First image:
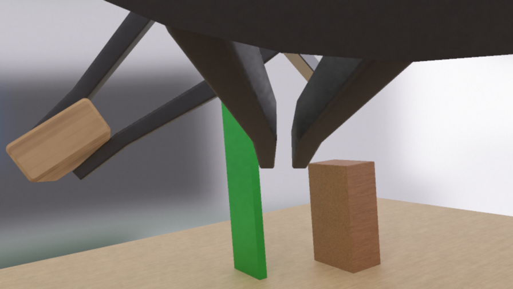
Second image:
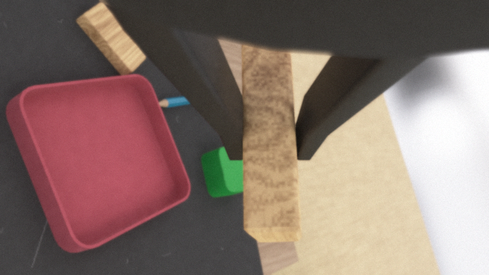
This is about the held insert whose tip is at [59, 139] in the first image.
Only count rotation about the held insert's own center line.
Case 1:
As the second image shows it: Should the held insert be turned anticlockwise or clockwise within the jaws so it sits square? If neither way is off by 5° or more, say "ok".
Clockwise
